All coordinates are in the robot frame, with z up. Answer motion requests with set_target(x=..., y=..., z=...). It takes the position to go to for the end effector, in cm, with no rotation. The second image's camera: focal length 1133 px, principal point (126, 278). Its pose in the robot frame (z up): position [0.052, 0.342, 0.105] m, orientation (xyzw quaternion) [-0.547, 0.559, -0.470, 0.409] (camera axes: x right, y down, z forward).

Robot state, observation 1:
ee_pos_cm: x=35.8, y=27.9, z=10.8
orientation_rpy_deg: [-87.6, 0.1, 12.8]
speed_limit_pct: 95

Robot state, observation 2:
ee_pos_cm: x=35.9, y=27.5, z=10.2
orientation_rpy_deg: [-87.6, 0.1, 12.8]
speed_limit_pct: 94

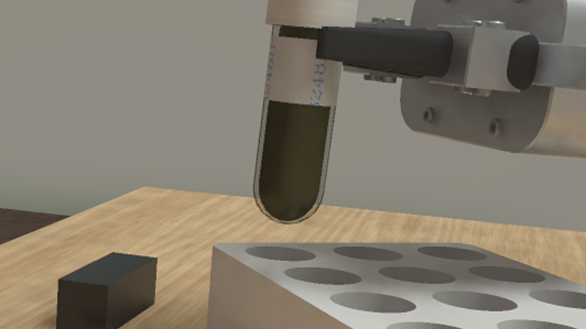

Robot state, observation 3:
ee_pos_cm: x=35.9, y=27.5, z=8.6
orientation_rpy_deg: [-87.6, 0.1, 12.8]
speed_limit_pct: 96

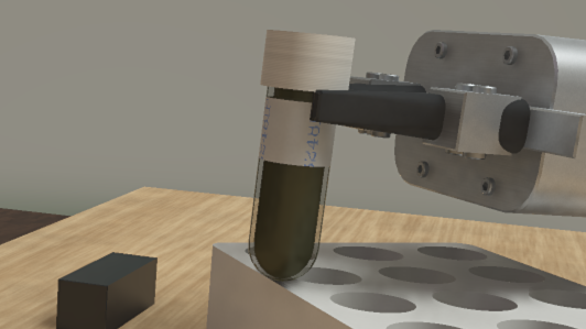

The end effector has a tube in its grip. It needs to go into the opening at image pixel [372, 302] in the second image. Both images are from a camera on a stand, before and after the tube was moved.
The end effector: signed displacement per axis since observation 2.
x=0.0, y=0.0, z=-1.6
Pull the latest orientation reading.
[-87.6, 0.1, 12.8]
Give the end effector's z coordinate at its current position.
8.6
